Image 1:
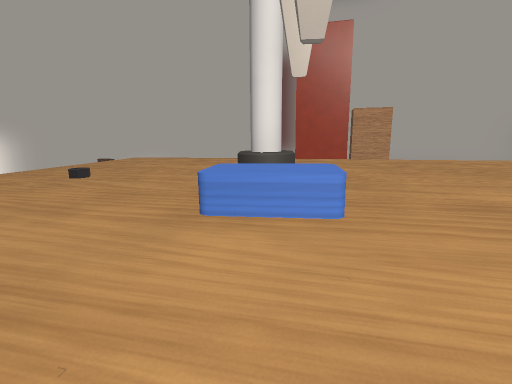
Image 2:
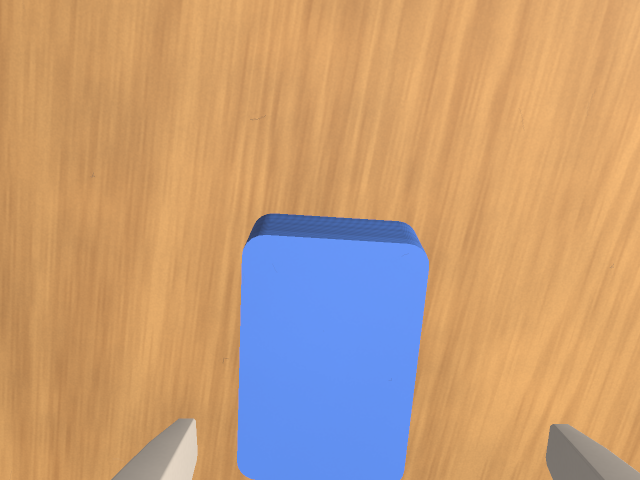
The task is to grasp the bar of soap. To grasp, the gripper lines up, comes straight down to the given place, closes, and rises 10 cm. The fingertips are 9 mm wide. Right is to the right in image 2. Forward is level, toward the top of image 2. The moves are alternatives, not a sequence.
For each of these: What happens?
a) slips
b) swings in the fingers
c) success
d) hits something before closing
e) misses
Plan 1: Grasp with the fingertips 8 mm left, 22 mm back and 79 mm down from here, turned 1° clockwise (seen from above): c
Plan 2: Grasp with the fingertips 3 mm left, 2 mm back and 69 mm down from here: c
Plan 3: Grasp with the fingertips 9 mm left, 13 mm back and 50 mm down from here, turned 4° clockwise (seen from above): e
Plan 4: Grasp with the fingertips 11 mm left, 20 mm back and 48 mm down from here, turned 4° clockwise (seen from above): e
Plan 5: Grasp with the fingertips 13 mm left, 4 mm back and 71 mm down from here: c
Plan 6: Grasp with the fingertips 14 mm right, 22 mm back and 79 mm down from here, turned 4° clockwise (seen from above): d
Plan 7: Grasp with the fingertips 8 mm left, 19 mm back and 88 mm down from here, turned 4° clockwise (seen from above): d
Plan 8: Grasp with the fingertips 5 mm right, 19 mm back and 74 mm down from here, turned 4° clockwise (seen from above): d
